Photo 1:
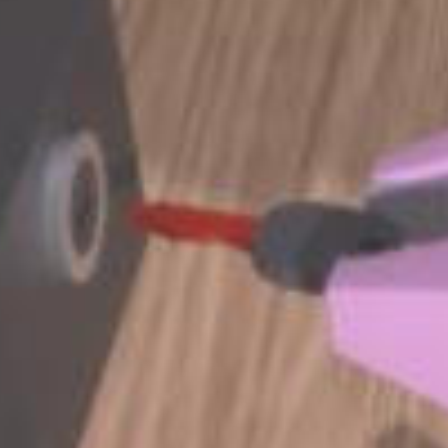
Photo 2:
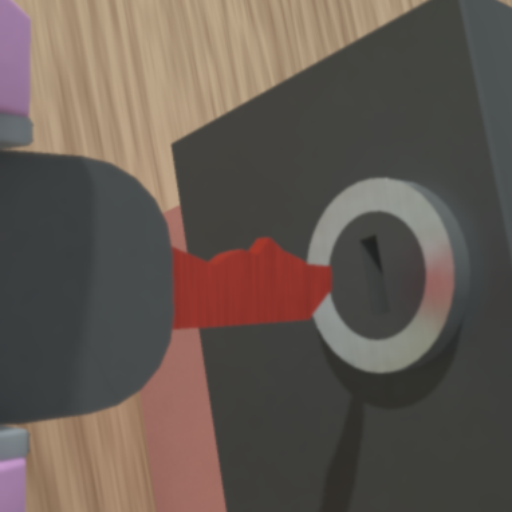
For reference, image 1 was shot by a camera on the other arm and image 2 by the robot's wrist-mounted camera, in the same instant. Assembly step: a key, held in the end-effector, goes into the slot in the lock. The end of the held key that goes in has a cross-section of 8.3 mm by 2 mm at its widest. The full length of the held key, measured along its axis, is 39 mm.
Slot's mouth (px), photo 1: (84, 207)
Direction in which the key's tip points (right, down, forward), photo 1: [-0.98, -0.17, 0.05]
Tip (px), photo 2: (325, 277)
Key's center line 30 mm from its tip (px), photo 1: (338, 250)
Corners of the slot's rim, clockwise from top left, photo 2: (359, 240), (376, 234), (390, 311), (373, 316)
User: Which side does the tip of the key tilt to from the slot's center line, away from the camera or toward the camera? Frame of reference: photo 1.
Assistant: Toward
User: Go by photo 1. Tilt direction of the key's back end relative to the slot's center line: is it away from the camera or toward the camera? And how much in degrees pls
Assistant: Away, 4°
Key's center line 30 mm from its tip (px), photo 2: (23, 287)
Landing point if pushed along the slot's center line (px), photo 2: (367, 277)
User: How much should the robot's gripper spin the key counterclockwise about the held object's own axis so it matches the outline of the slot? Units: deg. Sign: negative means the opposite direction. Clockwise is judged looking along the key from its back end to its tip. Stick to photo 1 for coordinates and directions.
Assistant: 13
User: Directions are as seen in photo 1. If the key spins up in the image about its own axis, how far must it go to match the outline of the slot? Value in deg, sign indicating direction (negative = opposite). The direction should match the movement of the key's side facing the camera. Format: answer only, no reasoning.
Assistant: -13
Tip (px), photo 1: (130, 217)
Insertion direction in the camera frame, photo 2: [0.60, -0.01, 0.80]
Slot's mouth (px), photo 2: (374, 275)
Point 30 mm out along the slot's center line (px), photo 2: (131, 274)
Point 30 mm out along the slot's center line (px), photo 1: (291, 222)
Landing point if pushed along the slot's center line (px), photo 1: (85, 213)
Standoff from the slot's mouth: 6.7 mm
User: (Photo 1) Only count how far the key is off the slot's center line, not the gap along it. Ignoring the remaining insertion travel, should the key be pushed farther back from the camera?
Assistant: No.
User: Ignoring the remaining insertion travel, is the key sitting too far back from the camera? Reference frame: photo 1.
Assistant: Yes.
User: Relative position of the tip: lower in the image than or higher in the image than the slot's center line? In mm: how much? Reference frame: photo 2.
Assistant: Lower, 0.2 mm
